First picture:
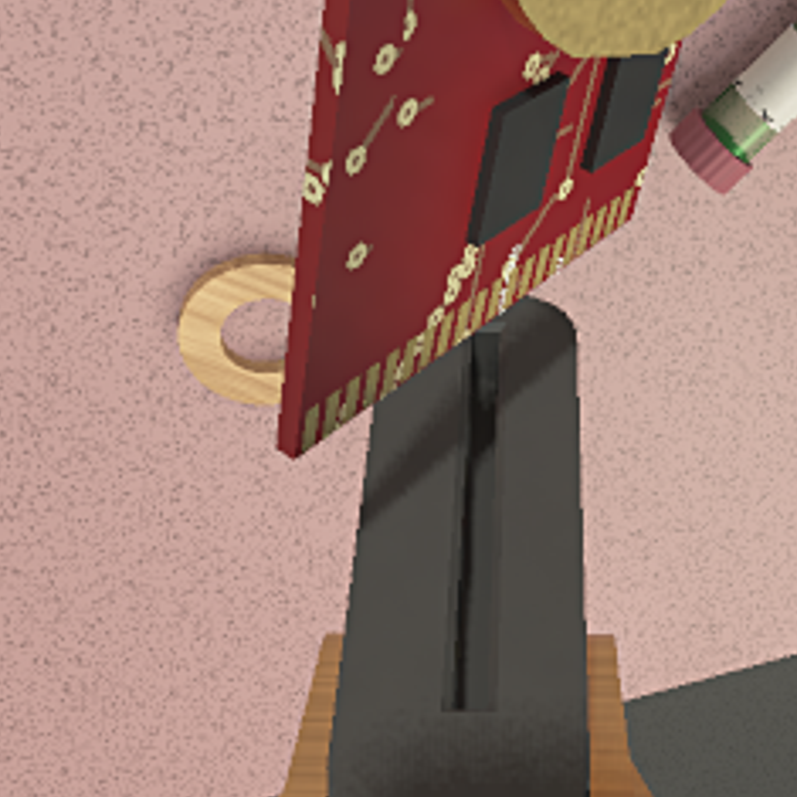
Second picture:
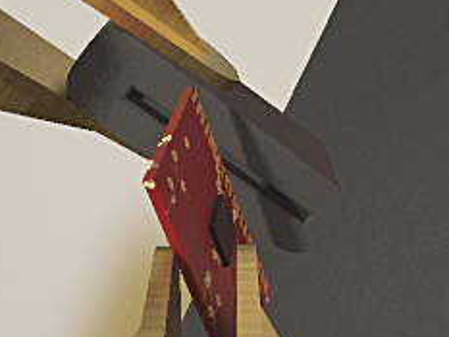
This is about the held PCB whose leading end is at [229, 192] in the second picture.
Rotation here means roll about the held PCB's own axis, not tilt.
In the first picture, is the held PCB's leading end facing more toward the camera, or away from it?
Away
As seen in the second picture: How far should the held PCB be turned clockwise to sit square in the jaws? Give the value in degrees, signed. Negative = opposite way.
18.4
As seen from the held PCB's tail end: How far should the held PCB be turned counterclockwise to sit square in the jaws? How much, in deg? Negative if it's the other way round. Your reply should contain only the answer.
-18.4
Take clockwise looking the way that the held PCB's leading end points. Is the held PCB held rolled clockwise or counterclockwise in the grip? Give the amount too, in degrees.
Counterclockwise, 18.4°
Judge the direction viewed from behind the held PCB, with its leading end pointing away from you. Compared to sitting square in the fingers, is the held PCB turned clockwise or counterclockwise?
Counterclockwise
